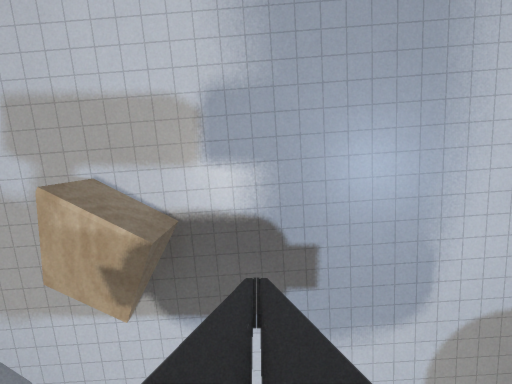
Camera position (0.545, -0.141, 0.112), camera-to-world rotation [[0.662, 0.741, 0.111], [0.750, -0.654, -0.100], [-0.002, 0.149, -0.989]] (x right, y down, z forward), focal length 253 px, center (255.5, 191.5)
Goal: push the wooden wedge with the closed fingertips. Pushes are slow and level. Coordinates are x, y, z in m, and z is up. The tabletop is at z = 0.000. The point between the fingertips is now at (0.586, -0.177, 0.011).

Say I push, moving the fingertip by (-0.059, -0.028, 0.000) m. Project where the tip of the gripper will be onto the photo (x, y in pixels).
(110, 224)

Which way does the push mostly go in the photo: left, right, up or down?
left

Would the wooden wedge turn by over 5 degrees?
Yes.

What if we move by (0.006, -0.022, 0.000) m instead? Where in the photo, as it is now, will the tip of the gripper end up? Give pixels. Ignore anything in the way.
(227, 322)

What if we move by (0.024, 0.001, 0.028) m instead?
(306, 375)

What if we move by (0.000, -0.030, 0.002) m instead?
(205, 327)
